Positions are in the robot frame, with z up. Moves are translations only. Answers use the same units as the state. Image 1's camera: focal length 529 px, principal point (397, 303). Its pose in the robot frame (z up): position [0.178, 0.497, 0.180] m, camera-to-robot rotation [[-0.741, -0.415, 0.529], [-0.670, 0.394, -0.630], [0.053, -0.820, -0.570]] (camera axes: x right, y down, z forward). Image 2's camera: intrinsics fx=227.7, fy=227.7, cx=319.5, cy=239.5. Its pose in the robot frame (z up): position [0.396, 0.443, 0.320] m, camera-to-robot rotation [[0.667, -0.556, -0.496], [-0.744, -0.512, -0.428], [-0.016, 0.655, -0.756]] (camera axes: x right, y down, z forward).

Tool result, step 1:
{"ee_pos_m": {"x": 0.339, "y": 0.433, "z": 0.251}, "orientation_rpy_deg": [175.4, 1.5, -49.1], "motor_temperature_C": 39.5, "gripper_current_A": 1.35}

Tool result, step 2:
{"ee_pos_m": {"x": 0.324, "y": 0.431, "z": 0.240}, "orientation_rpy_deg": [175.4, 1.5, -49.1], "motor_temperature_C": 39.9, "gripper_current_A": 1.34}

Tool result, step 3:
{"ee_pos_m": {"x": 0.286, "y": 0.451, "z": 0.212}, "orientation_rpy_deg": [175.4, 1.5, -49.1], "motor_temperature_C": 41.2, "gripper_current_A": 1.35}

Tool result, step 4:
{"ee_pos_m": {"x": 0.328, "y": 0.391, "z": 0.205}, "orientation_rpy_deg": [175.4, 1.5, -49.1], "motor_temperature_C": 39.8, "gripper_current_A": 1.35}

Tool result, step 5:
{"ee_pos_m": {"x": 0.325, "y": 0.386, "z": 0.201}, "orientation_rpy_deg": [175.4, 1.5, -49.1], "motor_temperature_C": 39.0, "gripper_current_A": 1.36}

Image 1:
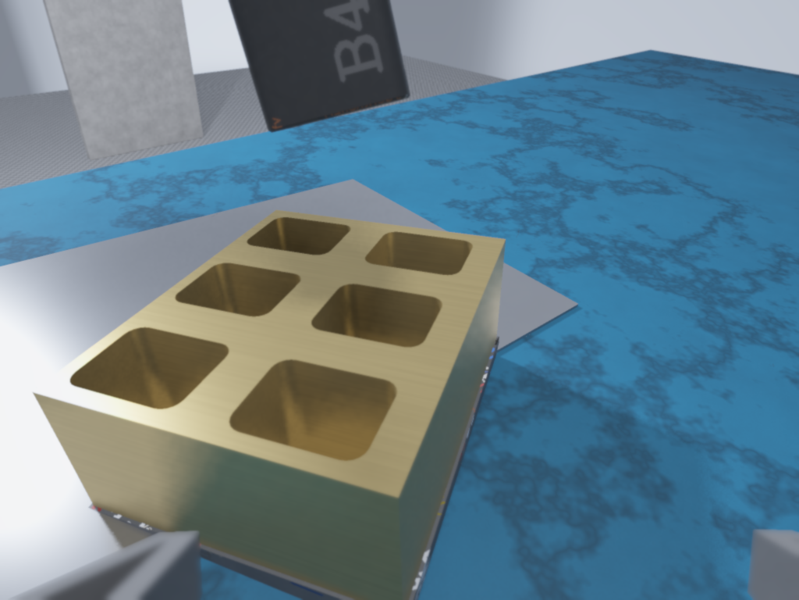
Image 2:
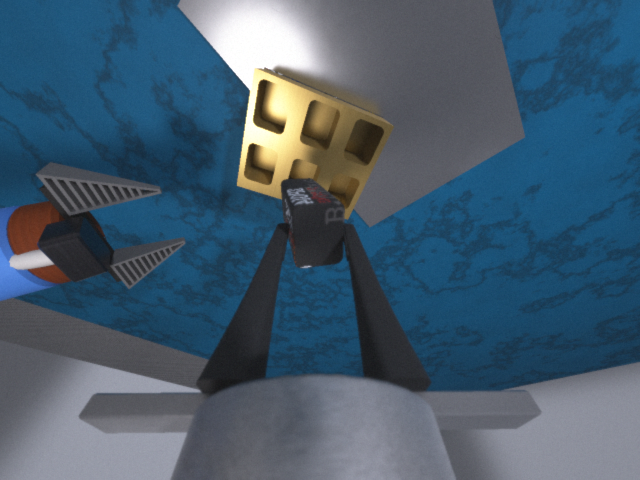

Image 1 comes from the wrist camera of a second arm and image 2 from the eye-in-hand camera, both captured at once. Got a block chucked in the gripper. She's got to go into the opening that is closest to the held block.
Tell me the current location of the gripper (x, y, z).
{"x": 0.325, "y": 0.386, "z": 0.201}

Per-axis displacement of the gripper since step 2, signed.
{"x": 0.001, "y": -0.045, "z": -0.039}

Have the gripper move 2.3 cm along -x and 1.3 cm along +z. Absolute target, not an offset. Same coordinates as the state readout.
{"x": 0.302, "y": 0.386, "z": 0.214}

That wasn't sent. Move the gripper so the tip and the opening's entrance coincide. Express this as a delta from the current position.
{"x": -0.011, "y": -0.007, "z": -0.071}
